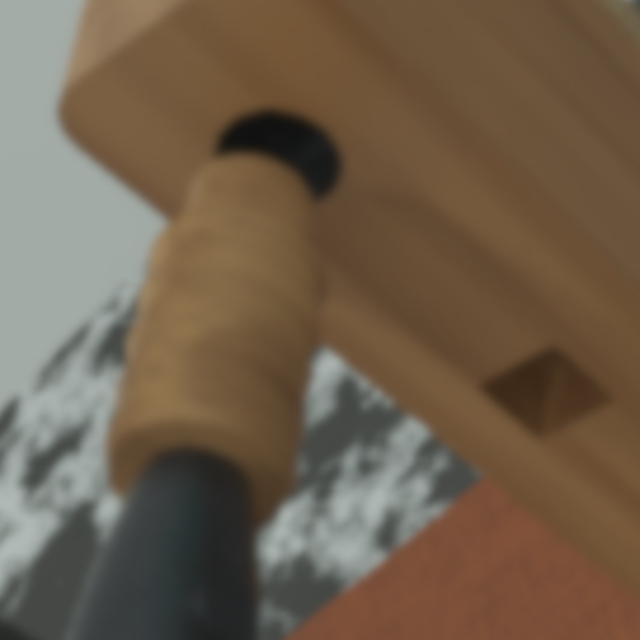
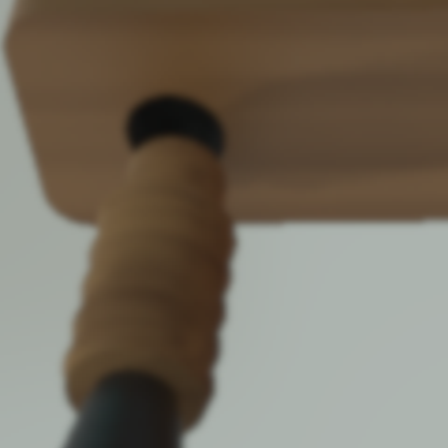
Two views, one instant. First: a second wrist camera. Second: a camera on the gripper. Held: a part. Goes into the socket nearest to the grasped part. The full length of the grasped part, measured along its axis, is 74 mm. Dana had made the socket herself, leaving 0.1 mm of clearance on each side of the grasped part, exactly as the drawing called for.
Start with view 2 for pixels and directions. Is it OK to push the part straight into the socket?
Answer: No. Swing the part's rear end 2 degrees right, pivoting on its leading end. Move the part 0.9 mm left and 2.6 mm toward the camera. Then push it straight in.
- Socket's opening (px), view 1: (279, 160)
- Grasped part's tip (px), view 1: (253, 203)
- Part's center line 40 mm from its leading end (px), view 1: (179, 572)
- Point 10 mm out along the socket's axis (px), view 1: (267, 242)
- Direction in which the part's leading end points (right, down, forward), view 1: [-0.01, -0.79, 0.62]
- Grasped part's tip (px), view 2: (179, 176)
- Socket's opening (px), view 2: (175, 135)
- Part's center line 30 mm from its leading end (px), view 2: (138, 386)
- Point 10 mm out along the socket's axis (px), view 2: (166, 198)
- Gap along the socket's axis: 3.2 mm
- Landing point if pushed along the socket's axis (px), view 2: (181, 156)
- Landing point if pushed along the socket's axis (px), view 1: (257, 177)
